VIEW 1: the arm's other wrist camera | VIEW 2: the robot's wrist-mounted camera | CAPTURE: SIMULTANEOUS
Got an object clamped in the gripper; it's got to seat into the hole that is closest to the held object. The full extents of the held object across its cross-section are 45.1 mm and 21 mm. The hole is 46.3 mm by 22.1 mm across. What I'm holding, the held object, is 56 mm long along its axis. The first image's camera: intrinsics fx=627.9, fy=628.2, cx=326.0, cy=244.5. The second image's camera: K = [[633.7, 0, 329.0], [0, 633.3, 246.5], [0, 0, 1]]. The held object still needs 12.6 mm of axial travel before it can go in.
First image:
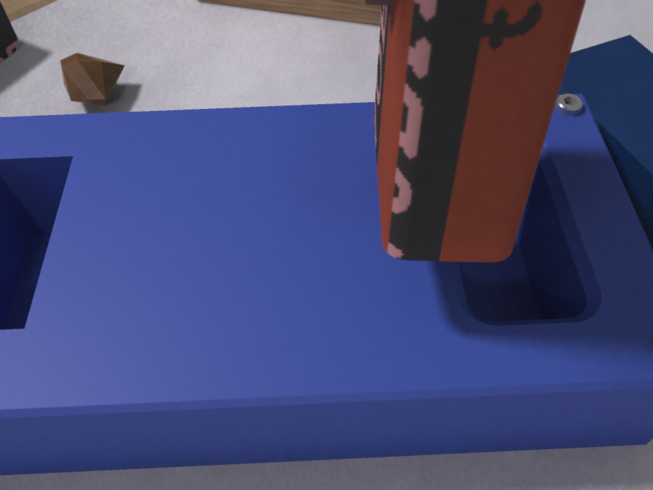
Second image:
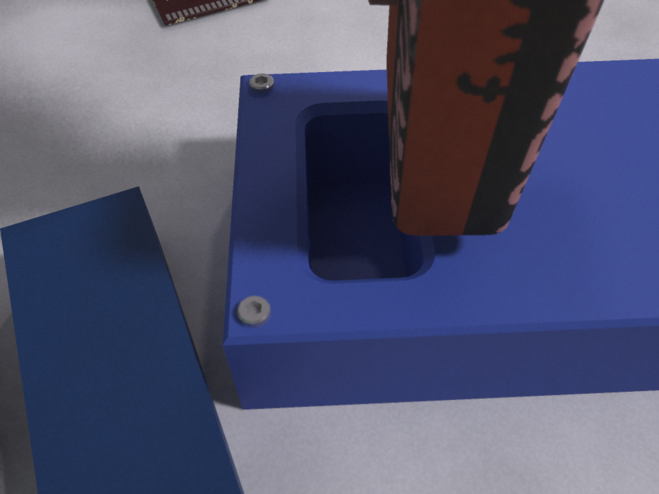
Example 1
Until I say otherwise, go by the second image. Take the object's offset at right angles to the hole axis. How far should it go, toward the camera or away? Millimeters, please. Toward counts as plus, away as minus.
+3 mm

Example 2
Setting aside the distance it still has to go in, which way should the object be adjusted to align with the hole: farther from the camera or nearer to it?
Nearer

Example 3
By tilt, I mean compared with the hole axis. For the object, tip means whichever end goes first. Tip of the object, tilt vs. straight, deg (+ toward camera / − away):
-9.9°

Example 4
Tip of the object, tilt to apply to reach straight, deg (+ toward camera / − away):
9.9°

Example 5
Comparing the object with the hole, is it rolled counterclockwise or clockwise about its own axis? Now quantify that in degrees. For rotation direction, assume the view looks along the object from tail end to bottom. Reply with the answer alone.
Clockwise, 3.5 deg

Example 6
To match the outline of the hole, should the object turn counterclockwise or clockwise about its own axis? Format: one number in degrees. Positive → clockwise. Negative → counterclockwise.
-3.5
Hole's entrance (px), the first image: (506, 213)
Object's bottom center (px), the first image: (434, 174)
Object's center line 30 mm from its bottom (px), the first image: (460, 13)
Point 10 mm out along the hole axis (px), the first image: (518, 179)
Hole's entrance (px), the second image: (359, 181)
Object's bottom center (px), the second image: (443, 132)
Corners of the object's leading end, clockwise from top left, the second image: (385, 45), (487, 43), (512, 235), (392, 235)
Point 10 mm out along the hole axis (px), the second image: (360, 146)
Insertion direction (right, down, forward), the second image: [0.02, 0.60, 0.80]
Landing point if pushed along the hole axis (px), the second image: (435, 177)
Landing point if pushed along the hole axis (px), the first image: (427, 218)

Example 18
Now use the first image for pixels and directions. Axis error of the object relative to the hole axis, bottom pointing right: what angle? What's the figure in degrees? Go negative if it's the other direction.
1.7
